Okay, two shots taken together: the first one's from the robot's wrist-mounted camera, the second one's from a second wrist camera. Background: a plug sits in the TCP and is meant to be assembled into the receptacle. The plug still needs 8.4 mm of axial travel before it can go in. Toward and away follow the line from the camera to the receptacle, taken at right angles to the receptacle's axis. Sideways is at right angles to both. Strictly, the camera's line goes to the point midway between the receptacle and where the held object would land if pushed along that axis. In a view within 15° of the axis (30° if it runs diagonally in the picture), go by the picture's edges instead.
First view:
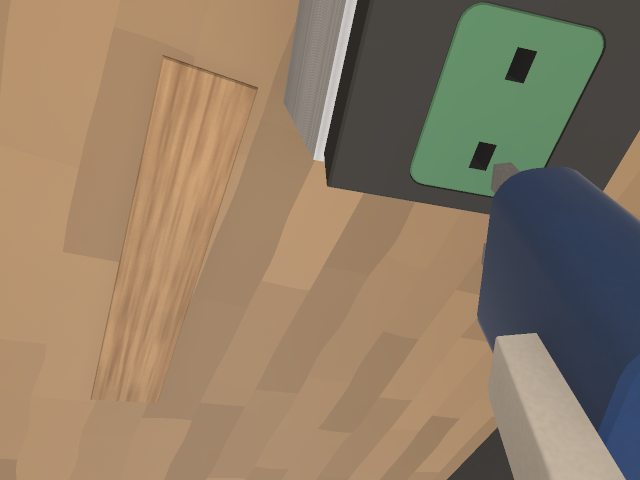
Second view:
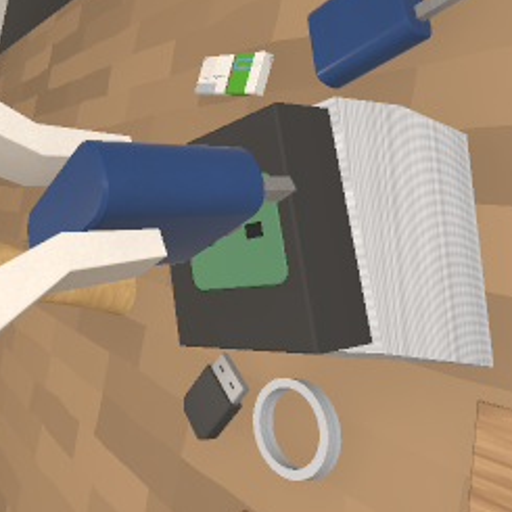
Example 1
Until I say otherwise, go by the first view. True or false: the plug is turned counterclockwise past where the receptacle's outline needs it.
True
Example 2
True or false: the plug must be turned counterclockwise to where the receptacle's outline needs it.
False
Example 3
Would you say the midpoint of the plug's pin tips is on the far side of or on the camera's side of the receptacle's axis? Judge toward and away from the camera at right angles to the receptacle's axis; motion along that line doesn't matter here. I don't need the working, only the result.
far side
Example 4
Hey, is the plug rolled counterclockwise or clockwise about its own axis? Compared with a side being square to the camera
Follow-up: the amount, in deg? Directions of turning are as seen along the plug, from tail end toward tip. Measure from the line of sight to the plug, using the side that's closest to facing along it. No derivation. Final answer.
35 deg clockwise
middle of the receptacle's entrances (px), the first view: (500, 113)
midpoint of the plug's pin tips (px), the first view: (494, 215)
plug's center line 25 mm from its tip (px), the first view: (538, 275)
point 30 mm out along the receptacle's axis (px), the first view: (561, 162)
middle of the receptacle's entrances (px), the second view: (228, 235)
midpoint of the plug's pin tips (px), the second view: (259, 208)
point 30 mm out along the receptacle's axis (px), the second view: (153, 238)
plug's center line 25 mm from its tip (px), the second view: (189, 209)
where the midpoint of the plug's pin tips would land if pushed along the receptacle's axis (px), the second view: (279, 207)
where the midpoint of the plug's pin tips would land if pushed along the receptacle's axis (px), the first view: (483, 199)
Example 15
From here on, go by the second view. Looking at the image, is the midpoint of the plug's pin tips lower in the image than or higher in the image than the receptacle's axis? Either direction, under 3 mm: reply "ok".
higher
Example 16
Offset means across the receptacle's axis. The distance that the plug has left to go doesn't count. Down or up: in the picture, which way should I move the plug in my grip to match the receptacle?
down
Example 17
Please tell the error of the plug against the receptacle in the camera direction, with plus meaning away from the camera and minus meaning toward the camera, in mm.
-22 mm
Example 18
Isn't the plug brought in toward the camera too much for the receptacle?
Yes
